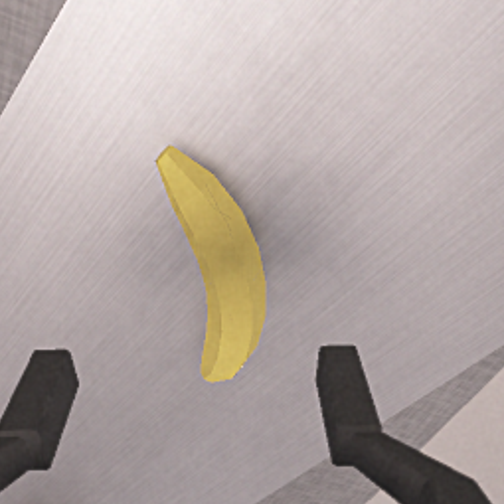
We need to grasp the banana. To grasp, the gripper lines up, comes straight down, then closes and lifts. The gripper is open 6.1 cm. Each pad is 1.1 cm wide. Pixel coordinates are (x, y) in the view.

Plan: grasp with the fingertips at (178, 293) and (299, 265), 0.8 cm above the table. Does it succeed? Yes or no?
Yes
